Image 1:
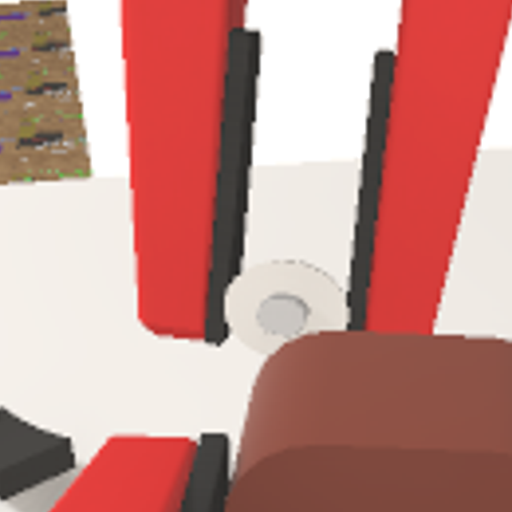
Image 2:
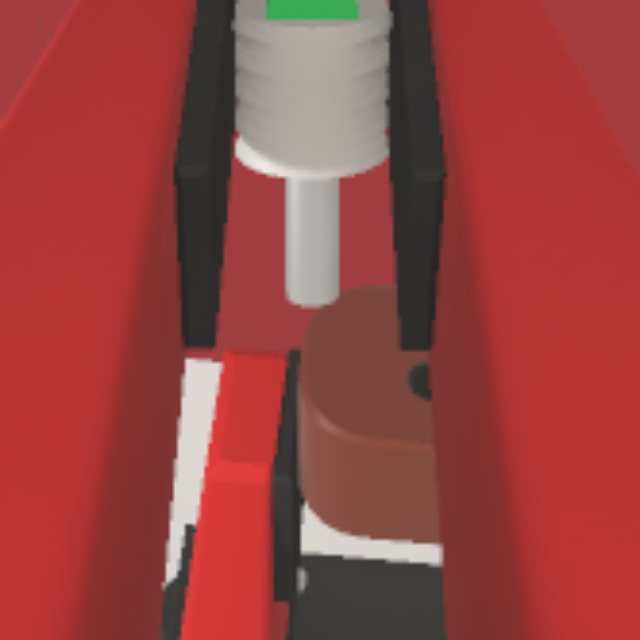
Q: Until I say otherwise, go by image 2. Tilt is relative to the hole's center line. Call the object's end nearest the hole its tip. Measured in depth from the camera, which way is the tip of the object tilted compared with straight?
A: Toward the camera
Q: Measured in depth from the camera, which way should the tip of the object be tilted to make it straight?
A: Away from the camera
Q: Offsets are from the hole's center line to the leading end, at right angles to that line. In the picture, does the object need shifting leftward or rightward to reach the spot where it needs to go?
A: It needs shifting rightward.
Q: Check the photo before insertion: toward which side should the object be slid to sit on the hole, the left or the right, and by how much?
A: The right, 11.7 mm
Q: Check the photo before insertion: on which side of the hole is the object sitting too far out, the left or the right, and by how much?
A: The left, 11.7 mm
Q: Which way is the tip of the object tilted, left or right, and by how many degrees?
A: Right, 3 degrees
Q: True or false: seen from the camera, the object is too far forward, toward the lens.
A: True
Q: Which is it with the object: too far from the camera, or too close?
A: Too close to the camera, 1.2 mm.
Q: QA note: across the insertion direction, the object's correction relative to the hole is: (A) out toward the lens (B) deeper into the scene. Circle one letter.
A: B
